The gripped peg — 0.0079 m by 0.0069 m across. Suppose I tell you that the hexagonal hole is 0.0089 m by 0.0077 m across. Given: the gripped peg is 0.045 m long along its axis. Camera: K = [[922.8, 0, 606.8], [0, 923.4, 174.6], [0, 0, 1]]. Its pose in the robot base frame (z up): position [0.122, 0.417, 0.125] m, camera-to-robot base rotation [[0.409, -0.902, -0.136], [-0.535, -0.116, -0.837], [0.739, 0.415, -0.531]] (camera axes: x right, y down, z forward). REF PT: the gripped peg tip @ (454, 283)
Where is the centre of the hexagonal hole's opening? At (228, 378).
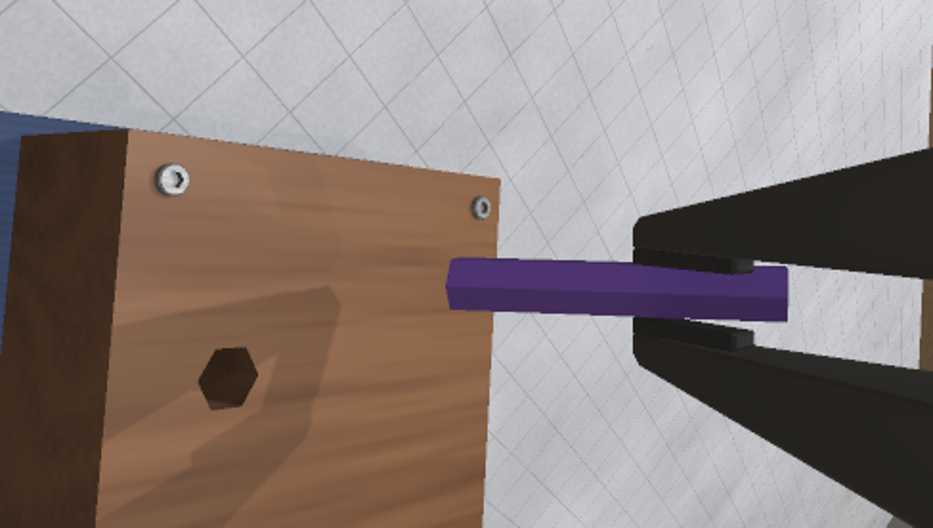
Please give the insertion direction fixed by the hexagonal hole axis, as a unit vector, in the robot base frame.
[-0.42, -0.01, -0.91]
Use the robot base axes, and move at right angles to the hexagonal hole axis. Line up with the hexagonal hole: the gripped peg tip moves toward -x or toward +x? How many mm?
-x, 12.4 mm
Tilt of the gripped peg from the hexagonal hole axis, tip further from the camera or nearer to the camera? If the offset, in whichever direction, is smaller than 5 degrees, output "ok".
Nearer
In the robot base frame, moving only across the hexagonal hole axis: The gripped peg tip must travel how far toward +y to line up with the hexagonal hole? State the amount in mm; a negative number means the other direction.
21.9
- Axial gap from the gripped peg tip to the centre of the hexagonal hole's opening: 17.4 mm
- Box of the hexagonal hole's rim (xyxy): [199, 347, 257, 410]
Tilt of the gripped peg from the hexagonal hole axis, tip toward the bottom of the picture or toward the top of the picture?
Down
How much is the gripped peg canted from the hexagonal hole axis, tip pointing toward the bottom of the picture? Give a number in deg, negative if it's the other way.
4
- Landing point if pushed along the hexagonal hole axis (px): (367, 276)
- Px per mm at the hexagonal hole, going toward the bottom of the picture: 8.1
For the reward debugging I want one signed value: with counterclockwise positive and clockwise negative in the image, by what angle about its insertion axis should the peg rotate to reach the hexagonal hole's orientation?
-5°
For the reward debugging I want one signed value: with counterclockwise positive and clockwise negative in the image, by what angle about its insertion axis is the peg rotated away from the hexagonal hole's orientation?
5°
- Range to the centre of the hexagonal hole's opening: 13.0 cm
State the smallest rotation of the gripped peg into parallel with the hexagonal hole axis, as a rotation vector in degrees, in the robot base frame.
[-22, -2, 10]
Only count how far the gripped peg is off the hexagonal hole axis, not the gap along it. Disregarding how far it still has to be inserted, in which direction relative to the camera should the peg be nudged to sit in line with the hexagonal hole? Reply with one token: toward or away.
toward
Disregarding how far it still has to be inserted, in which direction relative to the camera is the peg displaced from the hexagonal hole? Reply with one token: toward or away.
away
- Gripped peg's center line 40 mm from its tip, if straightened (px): (714, 302)
